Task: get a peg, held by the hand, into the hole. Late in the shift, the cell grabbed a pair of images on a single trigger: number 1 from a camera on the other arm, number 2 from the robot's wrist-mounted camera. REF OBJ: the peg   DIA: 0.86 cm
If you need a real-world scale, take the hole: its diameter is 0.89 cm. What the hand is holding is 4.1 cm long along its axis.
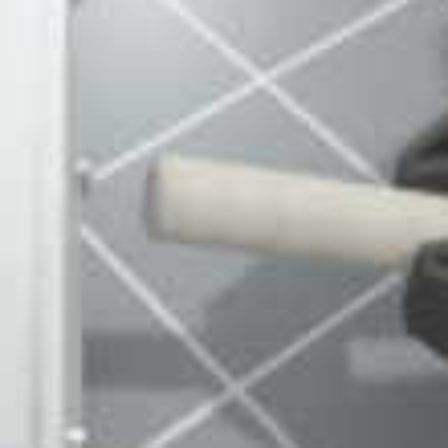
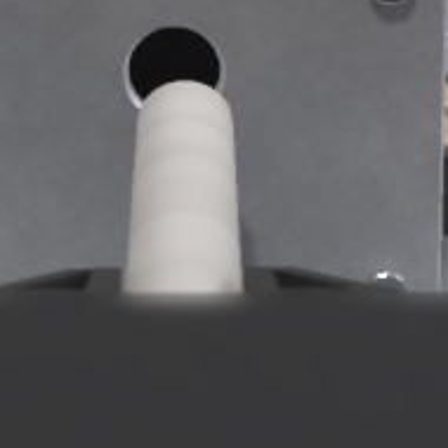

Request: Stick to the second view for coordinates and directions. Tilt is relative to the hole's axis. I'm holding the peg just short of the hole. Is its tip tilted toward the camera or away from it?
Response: Toward the camera.

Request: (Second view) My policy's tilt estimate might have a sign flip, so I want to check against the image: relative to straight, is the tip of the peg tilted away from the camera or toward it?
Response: The tip is tilted toward the camera.

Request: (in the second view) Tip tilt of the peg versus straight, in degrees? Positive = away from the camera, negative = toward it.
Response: -13°

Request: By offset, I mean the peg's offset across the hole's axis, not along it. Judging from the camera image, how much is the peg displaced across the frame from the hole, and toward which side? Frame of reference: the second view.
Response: 0.9 mm toward the right

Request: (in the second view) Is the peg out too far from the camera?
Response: Yes

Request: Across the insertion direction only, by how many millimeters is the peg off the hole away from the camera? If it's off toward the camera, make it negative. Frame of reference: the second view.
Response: +2.1 mm
